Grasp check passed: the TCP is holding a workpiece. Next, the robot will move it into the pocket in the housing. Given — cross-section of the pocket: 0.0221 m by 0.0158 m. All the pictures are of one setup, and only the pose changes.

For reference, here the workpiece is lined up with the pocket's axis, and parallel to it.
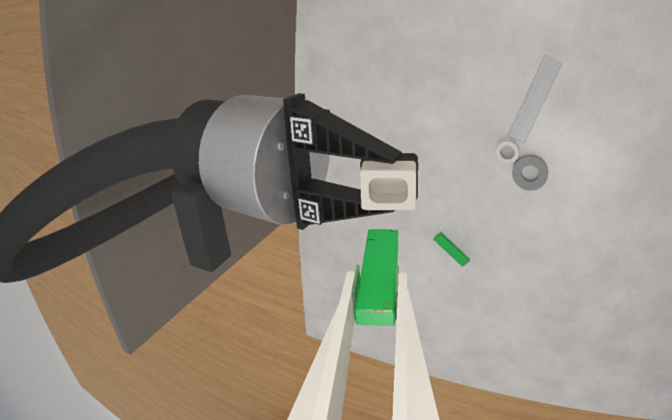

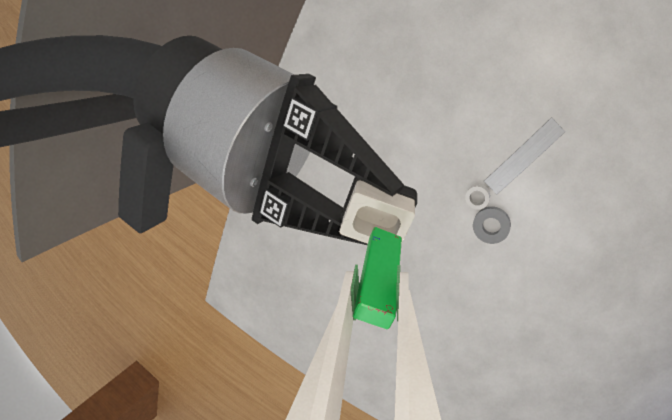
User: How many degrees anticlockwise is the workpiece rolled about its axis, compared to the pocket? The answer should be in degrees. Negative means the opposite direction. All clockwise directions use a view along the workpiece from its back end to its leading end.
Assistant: -1

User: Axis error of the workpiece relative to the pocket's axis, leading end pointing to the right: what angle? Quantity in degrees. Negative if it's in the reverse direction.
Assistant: 2

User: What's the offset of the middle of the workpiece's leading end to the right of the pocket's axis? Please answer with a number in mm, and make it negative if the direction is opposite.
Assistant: 5

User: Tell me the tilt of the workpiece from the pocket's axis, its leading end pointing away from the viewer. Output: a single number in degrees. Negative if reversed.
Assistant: 2

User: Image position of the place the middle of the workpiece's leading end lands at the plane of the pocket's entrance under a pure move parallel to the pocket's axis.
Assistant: (386, 227)

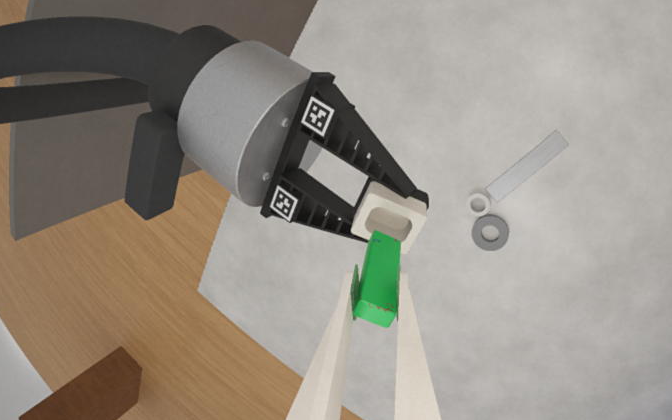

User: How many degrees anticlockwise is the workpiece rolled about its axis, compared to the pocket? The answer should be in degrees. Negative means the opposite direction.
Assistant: 0

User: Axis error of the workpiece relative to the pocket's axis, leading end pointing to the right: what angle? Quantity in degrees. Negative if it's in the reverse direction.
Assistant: 1

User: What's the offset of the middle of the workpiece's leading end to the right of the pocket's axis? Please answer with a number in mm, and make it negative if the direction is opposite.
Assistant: -1

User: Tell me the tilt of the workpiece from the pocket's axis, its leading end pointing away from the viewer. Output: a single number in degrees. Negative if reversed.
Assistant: 5

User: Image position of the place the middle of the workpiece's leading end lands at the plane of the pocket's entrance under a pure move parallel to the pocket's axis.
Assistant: (386, 228)

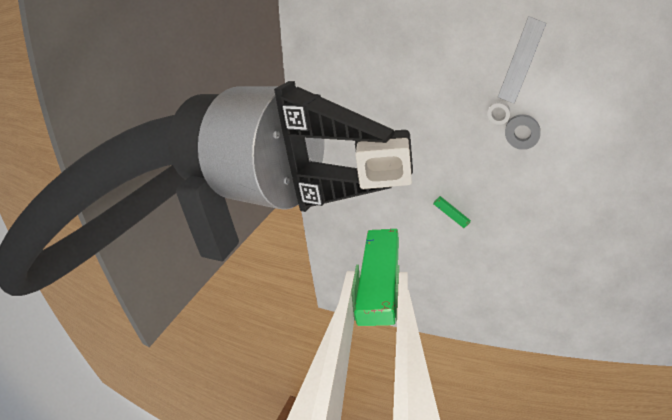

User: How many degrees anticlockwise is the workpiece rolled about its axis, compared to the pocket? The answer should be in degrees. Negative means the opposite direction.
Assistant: 0

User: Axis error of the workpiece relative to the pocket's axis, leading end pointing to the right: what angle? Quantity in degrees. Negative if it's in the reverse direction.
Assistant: 3

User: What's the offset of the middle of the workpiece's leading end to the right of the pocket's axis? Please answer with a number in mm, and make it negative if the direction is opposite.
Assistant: 0

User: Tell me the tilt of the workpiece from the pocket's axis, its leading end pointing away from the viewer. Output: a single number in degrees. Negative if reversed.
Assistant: 5

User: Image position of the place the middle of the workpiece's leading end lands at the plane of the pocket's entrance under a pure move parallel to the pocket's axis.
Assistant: (384, 172)

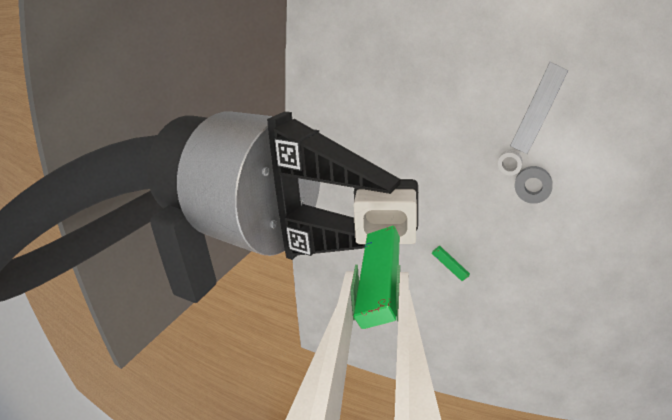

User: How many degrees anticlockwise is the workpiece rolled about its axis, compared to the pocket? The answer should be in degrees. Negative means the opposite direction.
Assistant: 21

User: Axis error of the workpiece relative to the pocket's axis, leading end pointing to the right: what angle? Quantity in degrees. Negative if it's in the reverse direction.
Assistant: 1

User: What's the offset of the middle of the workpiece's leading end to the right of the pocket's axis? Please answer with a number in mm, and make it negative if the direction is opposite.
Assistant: 0

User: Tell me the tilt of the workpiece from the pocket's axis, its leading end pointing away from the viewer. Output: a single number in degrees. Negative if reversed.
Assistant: 0

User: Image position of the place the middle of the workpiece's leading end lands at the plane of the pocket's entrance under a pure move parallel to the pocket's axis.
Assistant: (384, 217)

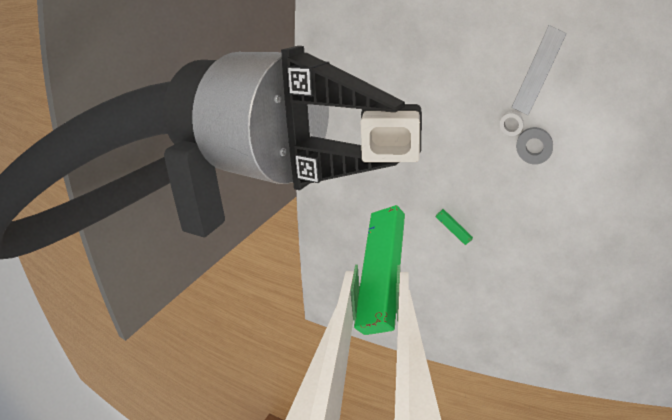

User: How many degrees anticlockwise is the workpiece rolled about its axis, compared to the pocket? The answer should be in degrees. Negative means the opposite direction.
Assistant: 29

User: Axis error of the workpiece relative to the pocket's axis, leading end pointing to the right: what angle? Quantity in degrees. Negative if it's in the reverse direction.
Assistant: 1

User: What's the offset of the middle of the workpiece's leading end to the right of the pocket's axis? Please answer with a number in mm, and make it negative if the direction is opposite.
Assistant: 3

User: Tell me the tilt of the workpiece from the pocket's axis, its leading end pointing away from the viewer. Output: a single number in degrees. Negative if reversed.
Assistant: -21

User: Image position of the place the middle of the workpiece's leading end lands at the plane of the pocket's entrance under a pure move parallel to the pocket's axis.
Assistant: (392, 169)

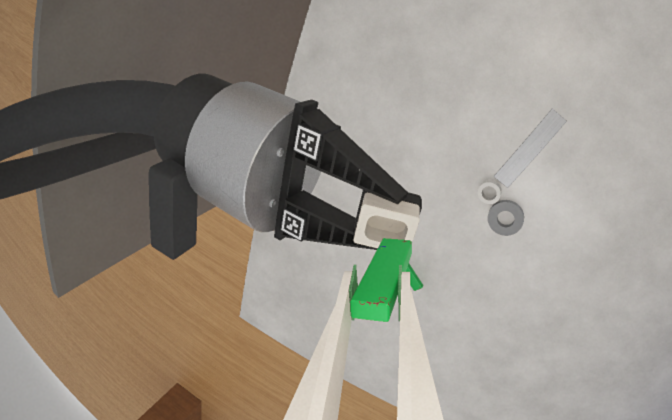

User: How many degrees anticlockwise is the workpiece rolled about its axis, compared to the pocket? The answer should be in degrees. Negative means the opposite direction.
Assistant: 15

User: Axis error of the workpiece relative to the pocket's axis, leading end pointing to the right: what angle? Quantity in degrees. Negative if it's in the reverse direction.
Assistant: 9

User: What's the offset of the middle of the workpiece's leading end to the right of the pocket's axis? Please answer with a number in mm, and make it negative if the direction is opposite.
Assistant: 6

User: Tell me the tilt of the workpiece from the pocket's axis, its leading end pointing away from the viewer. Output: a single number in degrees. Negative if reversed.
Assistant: 8

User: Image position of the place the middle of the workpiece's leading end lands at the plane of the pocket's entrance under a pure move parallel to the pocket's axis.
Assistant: (398, 217)

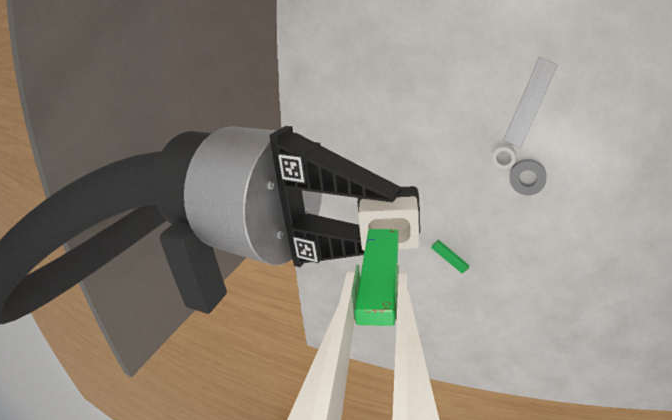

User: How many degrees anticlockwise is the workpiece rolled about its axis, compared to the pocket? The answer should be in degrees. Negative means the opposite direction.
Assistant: -2

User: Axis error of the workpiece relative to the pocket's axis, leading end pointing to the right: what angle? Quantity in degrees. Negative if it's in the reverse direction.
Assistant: 3

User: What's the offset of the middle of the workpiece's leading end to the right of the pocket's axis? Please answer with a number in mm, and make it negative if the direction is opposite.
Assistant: -3

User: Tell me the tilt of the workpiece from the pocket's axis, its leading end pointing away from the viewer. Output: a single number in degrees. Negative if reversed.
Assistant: 1

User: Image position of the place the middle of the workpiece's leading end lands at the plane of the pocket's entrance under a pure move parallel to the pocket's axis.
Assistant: (383, 210)
